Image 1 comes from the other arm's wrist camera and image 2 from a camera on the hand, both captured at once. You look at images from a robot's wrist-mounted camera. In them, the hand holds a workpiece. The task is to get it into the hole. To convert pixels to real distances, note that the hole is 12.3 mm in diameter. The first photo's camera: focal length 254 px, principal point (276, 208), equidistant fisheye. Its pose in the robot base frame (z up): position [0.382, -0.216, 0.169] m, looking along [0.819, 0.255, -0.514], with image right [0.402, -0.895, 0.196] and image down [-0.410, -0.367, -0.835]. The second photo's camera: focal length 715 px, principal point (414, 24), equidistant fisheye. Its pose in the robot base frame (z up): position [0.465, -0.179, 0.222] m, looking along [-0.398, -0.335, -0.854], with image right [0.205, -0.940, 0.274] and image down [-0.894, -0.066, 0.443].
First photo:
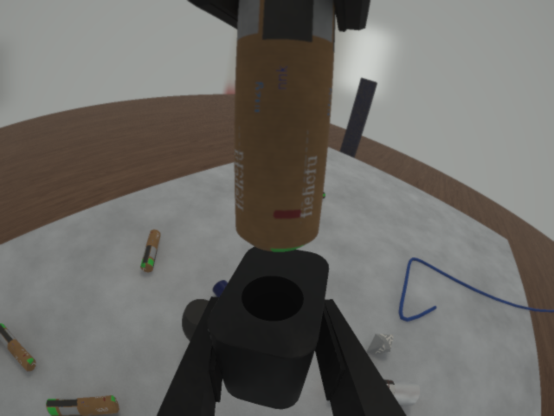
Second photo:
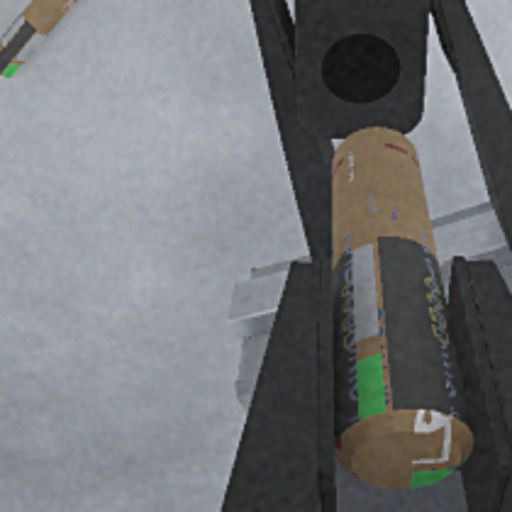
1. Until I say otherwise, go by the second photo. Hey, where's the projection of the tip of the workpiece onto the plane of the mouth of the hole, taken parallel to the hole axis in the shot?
(368, 93)
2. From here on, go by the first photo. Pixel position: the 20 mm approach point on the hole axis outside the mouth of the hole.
(276, 206)
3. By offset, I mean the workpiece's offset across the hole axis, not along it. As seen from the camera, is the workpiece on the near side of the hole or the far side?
near
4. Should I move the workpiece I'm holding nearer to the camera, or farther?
I should move it farther.
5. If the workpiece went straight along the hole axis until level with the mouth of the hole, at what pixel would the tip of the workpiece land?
(273, 313)
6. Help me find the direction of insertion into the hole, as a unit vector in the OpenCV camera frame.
[-0.04, 0.89, 0.46]
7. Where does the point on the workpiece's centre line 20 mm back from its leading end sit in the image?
(283, 85)
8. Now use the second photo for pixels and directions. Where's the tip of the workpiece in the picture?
(375, 159)
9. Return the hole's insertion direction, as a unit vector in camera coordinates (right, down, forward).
[-0.11, -0.43, 0.90]
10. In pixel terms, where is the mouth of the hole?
(361, 69)
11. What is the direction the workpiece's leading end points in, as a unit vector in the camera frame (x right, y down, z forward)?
[-0.10, -0.36, 0.93]
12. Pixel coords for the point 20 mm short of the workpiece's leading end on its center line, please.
(384, 252)
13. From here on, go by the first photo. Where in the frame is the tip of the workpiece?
(276, 234)
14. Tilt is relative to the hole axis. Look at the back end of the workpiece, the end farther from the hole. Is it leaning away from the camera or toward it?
Away
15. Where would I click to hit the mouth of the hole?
(272, 296)
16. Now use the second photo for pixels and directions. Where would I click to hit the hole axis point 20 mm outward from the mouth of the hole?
(367, 143)
